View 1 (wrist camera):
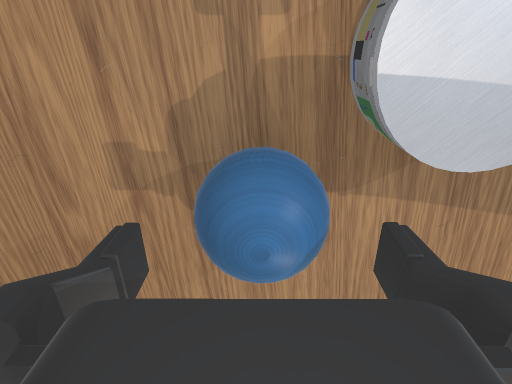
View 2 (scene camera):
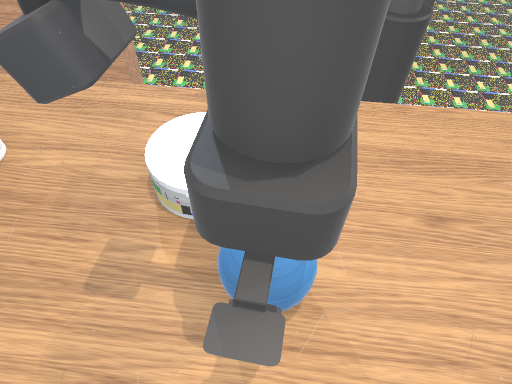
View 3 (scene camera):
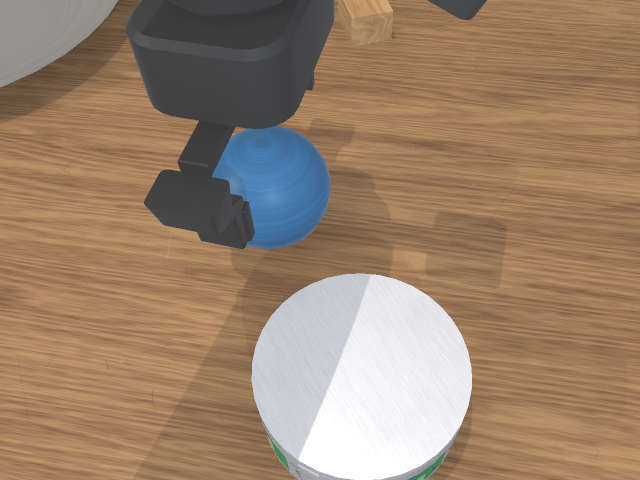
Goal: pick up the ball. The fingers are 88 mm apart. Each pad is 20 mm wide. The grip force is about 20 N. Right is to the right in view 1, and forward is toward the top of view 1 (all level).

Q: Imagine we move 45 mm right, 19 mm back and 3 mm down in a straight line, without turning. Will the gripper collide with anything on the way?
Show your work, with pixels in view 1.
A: Path of the gripper's tip: (260, 247) to (369, 282)
Height above the table: 55 mm to 52 mm
After 30 mm, a finger hits the ball at (215, 248).
Answer: Yes.
